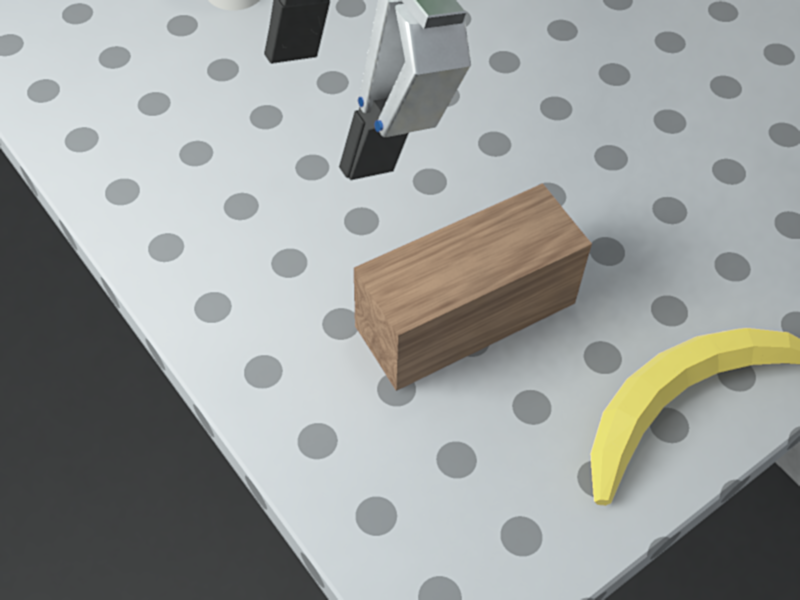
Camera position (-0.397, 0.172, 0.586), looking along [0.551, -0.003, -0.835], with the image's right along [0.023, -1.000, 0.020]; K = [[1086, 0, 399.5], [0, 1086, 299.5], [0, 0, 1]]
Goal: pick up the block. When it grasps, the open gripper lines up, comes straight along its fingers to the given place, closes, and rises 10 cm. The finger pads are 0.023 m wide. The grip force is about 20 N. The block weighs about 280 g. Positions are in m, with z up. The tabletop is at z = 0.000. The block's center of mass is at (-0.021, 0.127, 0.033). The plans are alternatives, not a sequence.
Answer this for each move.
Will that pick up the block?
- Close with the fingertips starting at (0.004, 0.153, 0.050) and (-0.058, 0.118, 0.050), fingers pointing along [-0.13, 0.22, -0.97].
Yes.
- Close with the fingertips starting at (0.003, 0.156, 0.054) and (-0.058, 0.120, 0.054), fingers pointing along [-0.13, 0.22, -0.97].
Yes.
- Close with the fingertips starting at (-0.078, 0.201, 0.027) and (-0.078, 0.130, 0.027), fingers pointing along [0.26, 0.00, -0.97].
No.
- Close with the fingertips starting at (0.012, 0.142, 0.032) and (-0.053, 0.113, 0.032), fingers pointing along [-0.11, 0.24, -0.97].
Yes.
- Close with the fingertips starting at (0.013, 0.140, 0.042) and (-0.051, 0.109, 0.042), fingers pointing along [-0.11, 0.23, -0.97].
Yes.
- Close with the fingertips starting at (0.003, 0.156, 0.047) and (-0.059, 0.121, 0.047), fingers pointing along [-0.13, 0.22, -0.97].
Yes.
